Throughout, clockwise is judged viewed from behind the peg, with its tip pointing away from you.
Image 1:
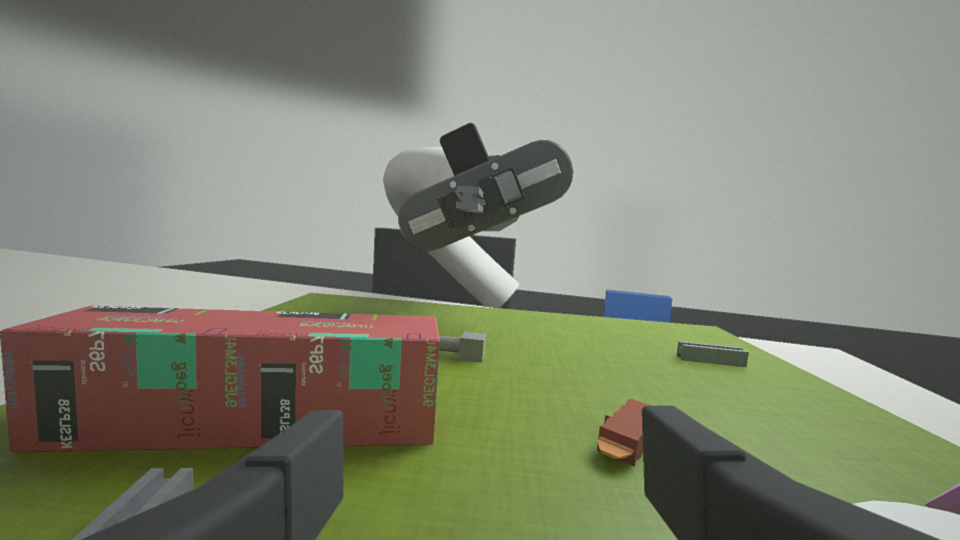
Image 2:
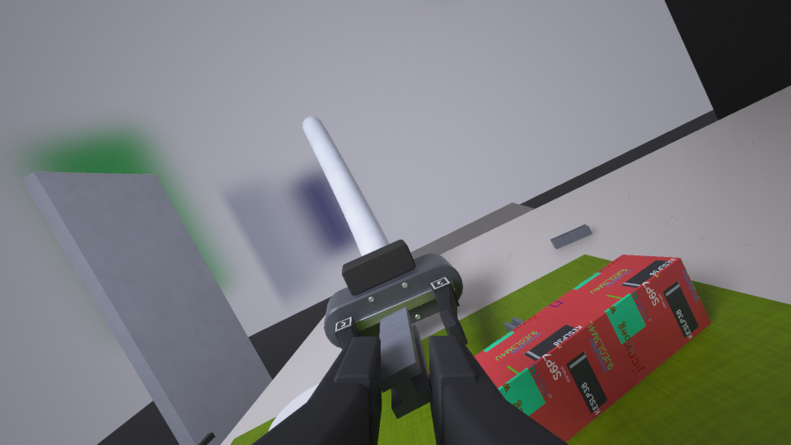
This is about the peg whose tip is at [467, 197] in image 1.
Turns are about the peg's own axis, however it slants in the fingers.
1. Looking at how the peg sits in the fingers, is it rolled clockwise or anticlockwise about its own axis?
anticlockwise
